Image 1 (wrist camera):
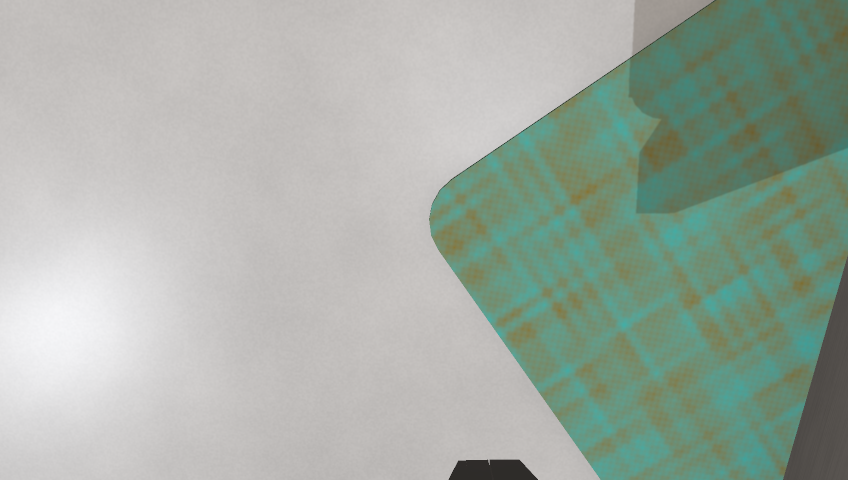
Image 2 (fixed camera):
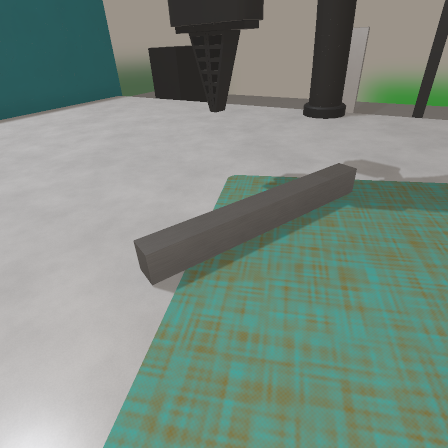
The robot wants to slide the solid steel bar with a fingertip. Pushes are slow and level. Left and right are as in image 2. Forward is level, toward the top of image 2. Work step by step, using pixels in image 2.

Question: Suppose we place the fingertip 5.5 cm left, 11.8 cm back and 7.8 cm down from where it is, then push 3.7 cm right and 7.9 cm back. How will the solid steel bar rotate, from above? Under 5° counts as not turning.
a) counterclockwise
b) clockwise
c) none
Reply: Center of mass: (265, 211)
Path: (156, 233) to (189, 300)
Looking along the push, its line passes 9.7 cm right of the center of mass.
Pushing on the right turns it counterclockwise.
Answer: a
